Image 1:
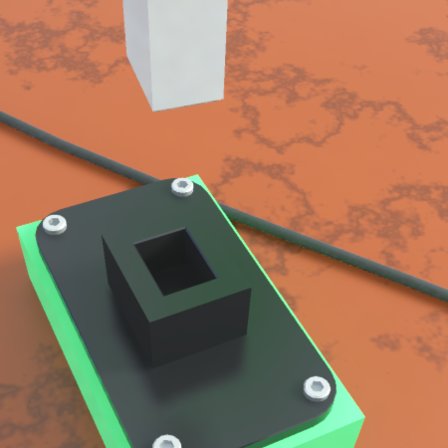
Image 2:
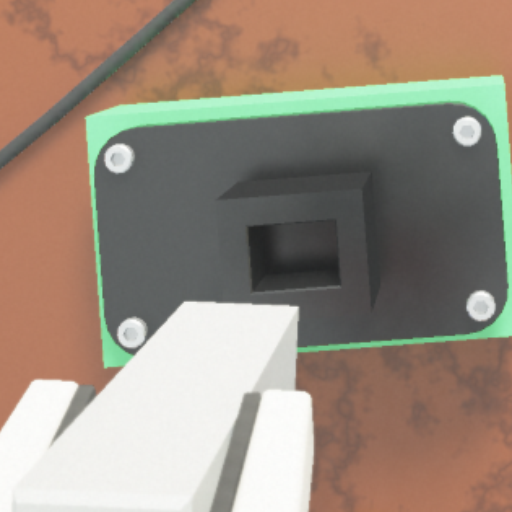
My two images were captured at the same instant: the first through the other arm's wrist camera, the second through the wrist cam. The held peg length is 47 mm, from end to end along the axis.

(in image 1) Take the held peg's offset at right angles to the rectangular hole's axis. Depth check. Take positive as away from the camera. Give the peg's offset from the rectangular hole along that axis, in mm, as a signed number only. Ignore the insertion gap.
-0.9

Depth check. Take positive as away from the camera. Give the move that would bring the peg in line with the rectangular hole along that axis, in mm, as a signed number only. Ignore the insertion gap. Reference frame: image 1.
+0.9

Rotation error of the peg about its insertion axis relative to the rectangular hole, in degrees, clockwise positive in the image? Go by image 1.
+7

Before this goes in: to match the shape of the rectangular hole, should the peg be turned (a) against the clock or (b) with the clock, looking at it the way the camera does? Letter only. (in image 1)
a

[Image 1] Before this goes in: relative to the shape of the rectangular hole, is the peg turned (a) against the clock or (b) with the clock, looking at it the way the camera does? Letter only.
b
